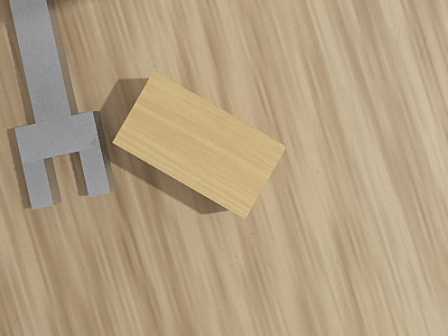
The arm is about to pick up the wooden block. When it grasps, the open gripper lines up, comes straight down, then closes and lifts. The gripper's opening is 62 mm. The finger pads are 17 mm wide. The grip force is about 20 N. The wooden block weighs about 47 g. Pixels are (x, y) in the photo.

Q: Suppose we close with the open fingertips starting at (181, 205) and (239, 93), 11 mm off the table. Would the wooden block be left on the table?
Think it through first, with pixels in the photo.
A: Way in: clear.
The fingers overlap it by 20 mm from their tips.
Width at the pads: 37 mm
Once gripped, the pads press on it head-on.
Weight: about 47 g
Center of mass: (203, 143), 4 mm horizontally from the middle of where it's gripped
The pads can hold that.
Answer: No
